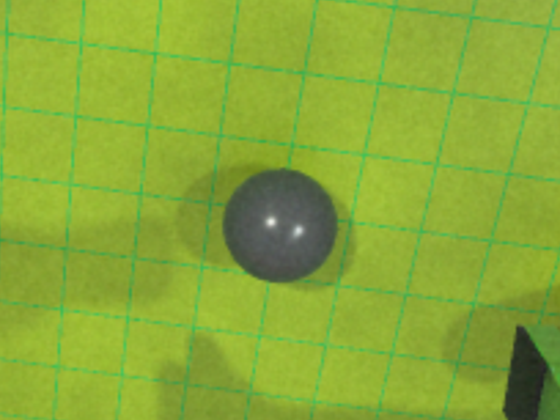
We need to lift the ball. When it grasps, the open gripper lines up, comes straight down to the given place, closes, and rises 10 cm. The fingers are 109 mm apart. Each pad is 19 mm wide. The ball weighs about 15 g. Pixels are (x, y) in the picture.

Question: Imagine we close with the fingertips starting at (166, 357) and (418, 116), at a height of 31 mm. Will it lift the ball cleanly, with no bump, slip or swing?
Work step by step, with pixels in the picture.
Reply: Way in: clear.
The fingers overlap it by 5 mm from their tips.
They meet a corner or a slope.
That's too steep for friction to hold.
Answer: No
